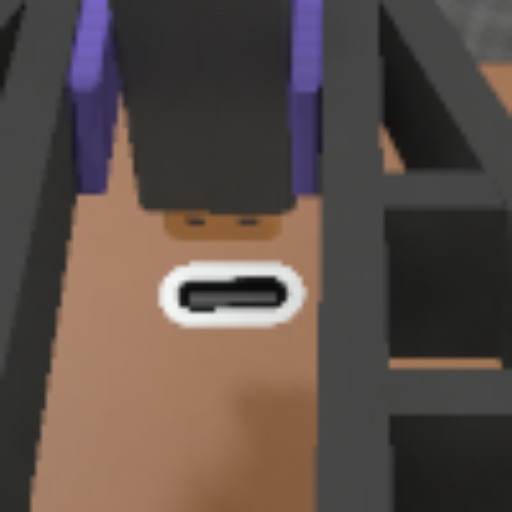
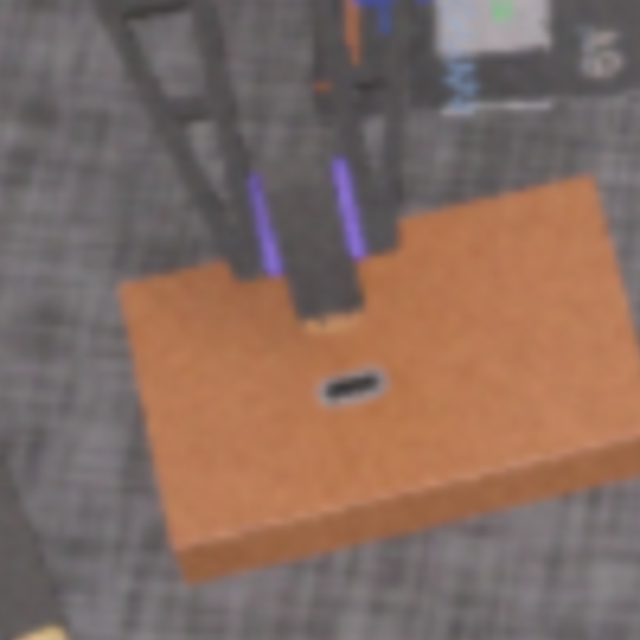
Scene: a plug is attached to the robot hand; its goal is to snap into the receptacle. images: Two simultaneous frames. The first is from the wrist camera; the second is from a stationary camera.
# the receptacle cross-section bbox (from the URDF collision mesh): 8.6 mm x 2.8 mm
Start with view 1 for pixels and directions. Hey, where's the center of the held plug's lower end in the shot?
(223, 225)

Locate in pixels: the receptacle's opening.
(232, 294)

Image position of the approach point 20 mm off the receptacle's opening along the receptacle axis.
(221, 172)

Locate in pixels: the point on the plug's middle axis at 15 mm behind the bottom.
(213, 121)

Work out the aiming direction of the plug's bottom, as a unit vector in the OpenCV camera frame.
[0.02, 0.62, 0.79]

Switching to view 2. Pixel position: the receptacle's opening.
(352, 387)

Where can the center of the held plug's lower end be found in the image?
(335, 324)

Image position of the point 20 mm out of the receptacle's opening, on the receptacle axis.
(334, 325)

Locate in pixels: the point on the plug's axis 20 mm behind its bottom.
(317, 259)

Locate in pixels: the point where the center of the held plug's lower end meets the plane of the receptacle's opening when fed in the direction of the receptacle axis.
(349, 374)

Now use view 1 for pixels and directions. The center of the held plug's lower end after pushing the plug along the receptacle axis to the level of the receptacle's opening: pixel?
(231, 321)

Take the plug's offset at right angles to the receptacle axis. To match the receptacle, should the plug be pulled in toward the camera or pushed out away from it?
Pushed out

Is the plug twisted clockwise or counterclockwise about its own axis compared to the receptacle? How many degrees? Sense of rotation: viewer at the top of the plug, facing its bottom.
clockwise, 2°

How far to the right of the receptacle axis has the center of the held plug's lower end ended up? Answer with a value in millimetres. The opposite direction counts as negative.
-0.2
